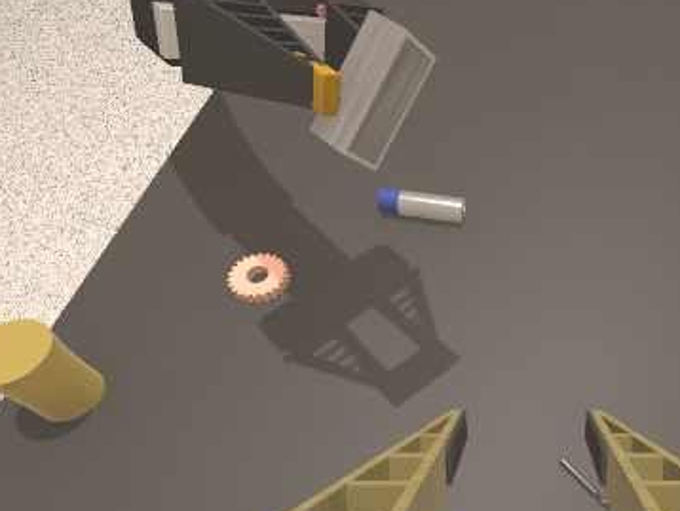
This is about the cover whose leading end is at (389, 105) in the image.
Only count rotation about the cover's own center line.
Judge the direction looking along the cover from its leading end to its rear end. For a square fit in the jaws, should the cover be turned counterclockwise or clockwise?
Counterclockwise

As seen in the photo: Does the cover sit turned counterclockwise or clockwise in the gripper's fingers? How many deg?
Clockwise, 28.8°

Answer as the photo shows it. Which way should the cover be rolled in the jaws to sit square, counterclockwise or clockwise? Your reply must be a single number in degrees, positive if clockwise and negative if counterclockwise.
-28.8

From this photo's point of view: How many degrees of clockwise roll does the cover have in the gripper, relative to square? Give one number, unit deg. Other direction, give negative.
28.8
